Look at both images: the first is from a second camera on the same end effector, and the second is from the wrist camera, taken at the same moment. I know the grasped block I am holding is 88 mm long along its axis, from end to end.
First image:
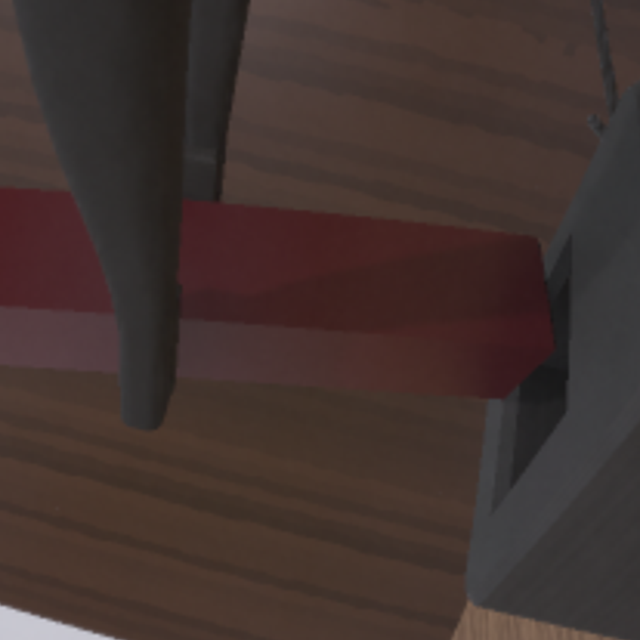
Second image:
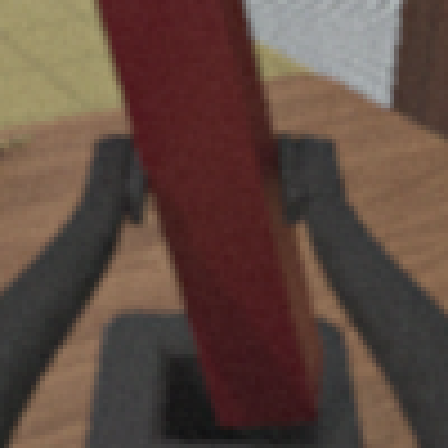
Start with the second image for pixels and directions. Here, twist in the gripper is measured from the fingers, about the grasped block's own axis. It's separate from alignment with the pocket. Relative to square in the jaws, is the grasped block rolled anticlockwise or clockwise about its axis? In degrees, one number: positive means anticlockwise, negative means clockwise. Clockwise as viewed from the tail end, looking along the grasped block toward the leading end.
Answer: -8

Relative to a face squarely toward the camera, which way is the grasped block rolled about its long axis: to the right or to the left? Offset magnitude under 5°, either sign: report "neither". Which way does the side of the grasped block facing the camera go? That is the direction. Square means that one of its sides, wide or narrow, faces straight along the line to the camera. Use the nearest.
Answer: Left

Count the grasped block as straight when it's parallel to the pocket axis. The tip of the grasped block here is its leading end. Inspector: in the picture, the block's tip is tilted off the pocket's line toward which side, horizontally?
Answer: Right

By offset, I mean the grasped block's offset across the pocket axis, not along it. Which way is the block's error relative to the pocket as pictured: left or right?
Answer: Right

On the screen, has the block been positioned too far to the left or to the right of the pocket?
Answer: It has been positioned too far to the right.

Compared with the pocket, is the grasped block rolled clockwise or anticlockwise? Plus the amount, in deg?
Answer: Clockwise, 8°

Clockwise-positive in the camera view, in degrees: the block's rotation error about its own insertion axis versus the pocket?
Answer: 8°

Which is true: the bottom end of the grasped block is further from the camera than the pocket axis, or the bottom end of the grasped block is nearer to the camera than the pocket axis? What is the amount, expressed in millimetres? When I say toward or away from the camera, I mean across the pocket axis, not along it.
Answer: Nearer, 3.1 mm

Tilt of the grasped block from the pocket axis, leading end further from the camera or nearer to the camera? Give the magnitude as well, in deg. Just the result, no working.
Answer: Further, 5°

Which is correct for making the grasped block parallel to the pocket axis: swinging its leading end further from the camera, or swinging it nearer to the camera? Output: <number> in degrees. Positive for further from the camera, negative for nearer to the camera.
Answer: -5
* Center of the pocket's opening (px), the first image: (532, 378)
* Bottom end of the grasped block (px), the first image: (525, 320)
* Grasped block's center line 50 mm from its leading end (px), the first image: (126, 286)
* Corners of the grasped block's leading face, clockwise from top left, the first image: (540, 245), (556, 347), (510, 392), (498, 297)
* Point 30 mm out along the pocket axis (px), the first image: (303, 319)
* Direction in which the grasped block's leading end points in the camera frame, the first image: [1.00, 0.07, 0.05]
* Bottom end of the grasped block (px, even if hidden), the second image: (274, 392)
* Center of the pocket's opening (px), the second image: (236, 390)
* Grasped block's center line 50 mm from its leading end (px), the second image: (205, 128)
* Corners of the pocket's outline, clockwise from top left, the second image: (168, 345), (302, 349), (312, 438), (162, 434)
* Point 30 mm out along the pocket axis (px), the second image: (246, 235)
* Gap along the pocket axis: 2.5 mm
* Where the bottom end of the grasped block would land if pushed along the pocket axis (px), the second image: (272, 404)
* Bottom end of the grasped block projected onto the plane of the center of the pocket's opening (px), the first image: (544, 325)

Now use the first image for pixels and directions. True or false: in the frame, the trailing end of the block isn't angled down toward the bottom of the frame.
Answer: False

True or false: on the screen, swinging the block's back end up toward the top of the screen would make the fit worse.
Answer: False
